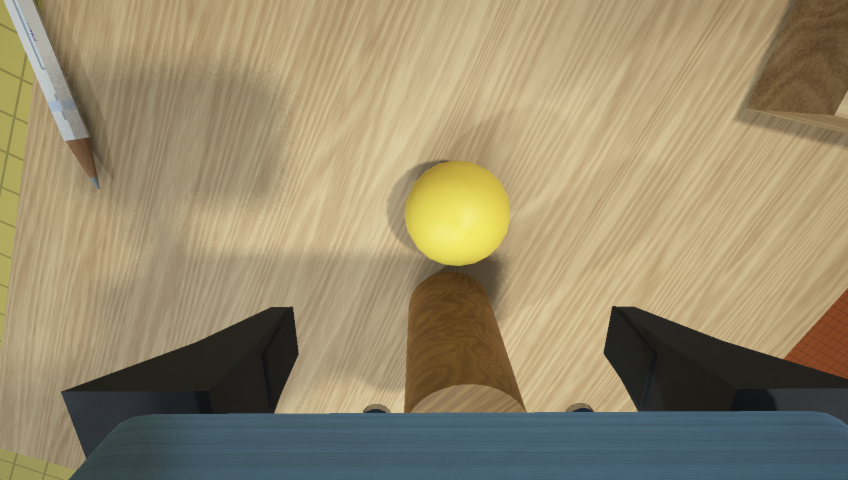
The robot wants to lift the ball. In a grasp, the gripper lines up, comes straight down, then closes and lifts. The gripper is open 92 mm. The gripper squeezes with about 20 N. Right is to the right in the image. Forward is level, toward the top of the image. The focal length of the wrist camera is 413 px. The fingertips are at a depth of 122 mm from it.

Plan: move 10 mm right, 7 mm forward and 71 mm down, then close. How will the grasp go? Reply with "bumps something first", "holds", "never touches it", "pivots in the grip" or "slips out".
holds

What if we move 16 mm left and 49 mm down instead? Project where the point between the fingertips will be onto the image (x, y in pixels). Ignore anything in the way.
(402, 263)

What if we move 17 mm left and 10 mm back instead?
(396, 358)

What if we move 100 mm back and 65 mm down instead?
(438, 425)
